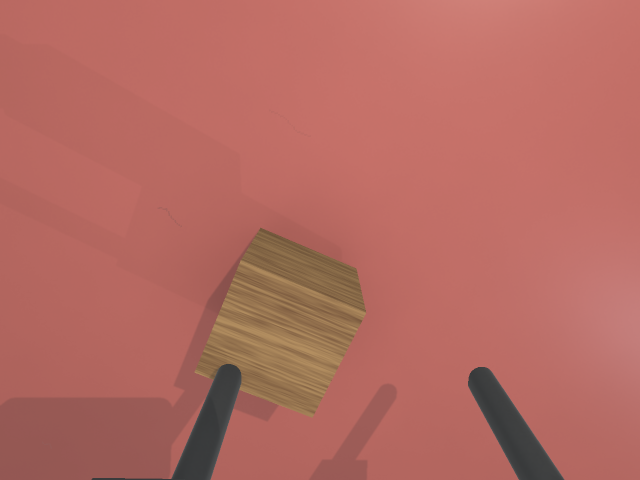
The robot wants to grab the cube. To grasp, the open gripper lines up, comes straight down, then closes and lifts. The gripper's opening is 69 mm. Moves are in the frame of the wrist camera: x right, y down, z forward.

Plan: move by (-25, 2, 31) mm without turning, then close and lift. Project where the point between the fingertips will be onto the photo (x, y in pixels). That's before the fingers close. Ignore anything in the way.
(282, 357)

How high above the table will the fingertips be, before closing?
17 mm

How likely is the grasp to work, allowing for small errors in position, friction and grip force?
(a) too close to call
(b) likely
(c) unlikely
c

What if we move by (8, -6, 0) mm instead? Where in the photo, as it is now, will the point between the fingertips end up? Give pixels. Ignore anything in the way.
(380, 356)
